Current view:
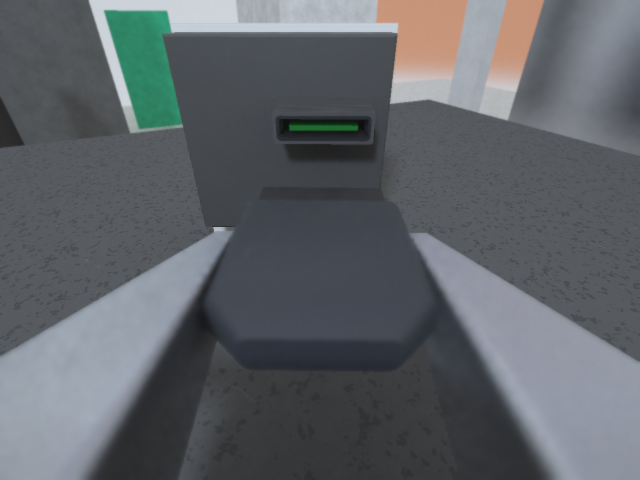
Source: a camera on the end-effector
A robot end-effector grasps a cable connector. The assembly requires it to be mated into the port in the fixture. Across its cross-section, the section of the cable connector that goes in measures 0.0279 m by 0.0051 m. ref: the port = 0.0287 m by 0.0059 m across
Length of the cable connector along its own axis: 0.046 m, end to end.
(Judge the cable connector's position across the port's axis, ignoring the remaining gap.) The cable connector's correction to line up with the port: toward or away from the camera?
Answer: Toward
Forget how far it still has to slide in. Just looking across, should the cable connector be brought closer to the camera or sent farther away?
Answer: closer
